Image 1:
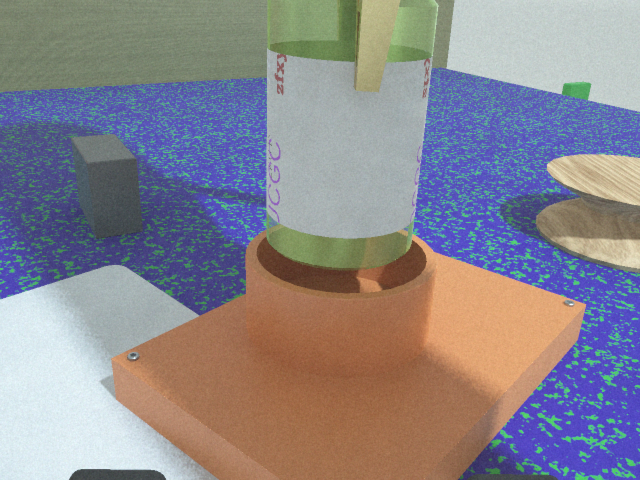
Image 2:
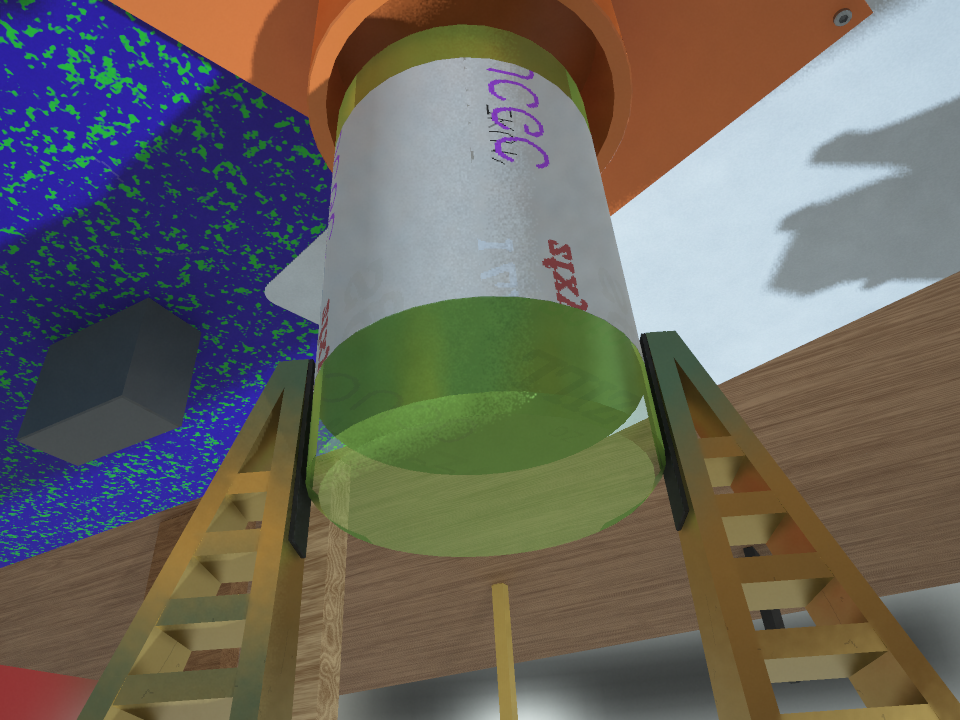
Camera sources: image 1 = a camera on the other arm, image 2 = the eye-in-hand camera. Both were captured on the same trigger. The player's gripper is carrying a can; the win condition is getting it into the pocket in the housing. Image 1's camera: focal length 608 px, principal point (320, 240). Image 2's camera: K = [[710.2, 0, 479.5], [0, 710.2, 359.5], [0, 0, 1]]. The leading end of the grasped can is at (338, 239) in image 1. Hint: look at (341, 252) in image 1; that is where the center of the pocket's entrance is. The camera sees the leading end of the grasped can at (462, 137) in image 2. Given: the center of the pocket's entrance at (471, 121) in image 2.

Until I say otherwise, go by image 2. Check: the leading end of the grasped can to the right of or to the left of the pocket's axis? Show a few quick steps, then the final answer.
Leading end at (462, 137), pocket at (471, 121)
Gap along the axis ≈ 4.0 mm
Pushed straight in, it lands at (461, 126)
Its miss has a component of 10.0 px to the left
Scale that way ≈ 4.45 px/mm
Offset = 10.0 / 4.45 = 2.2 mm
Final answer: left

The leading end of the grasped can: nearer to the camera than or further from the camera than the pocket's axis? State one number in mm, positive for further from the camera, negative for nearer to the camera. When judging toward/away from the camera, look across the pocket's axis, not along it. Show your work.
Image 2: leading end at (462, 137), pocket at (471, 121)
Image 1: leading end at (338, 239), pocket at (341, 252)
Let g be the gap along the axis, d the offset away from image 2's camera, and s the offset to the right in image 2
s ≈ -2.2 mm
In image 2 it looks 3.3 mm out along the axis: 0.6 g + 0.8 d + 0.01 s = 3.3
In image 1 it looks 4.5 mm out along the axis: 0.91 g - 0.04 d - 0.42 s = 4.5
Solving: g = 4.0 mm, d = 1.2 mm
Final answer: +1.2
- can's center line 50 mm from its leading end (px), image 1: (346, 107)
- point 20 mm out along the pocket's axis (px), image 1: (344, 202)
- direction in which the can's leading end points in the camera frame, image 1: [-0.04, 0.91, 0.41]
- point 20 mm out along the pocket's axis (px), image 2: (475, 181)
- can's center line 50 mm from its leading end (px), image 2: (474, 312)
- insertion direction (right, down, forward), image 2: [-0.05, -0.82, 0.57]
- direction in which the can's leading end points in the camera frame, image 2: [-0.06, -0.82, 0.57]
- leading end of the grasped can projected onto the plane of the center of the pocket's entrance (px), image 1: (338, 249)
